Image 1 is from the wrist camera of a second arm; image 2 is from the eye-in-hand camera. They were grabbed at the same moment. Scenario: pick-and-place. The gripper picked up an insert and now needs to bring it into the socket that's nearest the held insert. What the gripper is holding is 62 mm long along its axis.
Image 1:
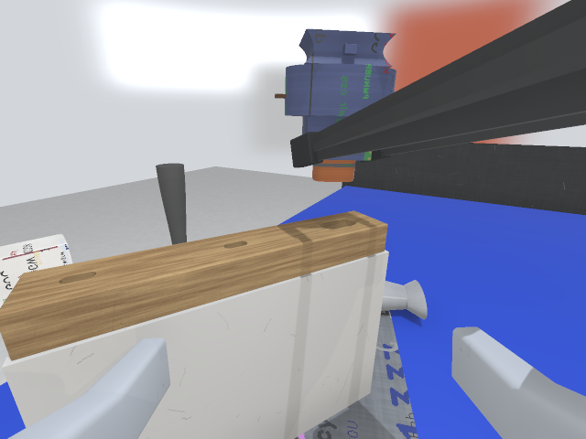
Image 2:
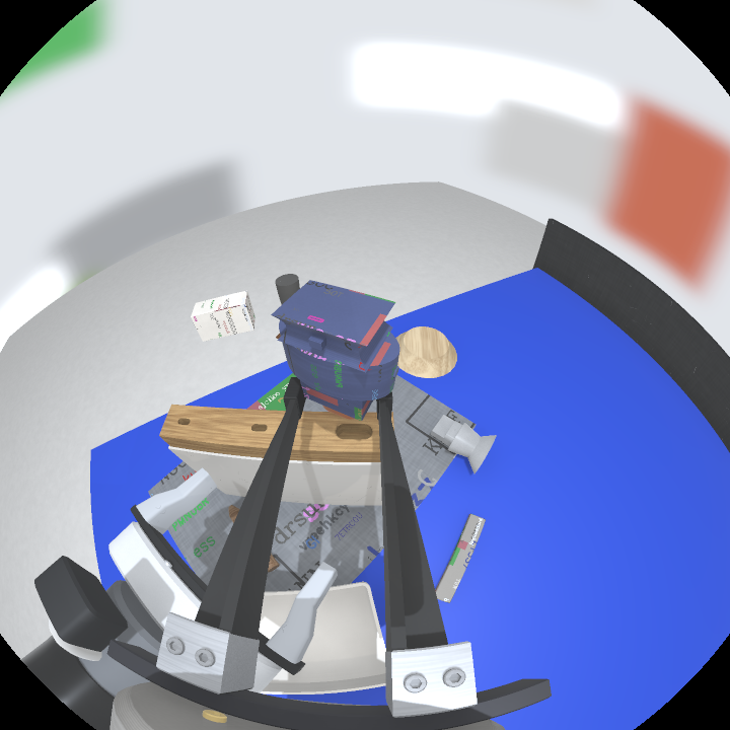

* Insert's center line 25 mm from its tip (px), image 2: [338, 376]
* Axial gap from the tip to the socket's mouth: 24.2 mm
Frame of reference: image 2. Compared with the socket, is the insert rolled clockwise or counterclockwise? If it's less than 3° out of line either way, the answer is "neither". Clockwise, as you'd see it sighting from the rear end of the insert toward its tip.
Clockwise
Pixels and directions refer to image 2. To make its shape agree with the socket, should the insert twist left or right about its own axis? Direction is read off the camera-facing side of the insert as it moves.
Right
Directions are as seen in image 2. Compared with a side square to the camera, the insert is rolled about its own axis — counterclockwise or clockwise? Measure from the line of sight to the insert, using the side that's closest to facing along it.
Clockwise
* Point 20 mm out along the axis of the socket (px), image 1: [340, 187]
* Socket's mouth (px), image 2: [353, 430]
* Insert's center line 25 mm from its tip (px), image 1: [336, 128]
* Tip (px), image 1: [332, 180]
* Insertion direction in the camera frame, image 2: [0.00, 0.67, 0.74]
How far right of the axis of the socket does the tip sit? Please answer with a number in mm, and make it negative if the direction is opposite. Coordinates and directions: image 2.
-5.4
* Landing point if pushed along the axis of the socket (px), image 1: [329, 225]
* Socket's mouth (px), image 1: [338, 223]
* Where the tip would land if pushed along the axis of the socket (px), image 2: [344, 430]
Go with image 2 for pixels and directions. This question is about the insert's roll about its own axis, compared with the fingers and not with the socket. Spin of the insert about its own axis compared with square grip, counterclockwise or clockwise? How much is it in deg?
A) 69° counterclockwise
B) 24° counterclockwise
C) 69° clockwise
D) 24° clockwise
D
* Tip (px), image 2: [341, 407]
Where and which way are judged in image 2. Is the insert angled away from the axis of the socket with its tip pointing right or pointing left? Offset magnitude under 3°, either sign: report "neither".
neither
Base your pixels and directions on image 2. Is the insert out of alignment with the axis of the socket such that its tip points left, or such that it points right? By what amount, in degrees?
1° left
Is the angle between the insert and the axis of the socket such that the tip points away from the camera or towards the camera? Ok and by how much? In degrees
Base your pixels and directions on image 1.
1° towards
